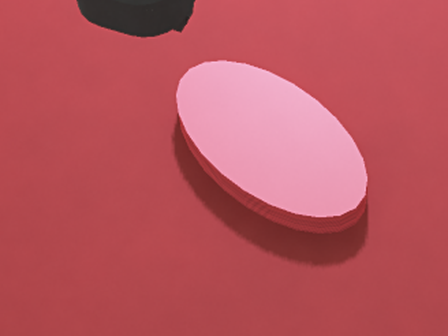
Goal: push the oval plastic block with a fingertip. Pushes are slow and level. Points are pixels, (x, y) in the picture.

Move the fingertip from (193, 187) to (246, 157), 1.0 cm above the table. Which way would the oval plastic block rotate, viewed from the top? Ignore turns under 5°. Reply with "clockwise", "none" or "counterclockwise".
none

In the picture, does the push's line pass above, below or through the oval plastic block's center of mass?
Through it
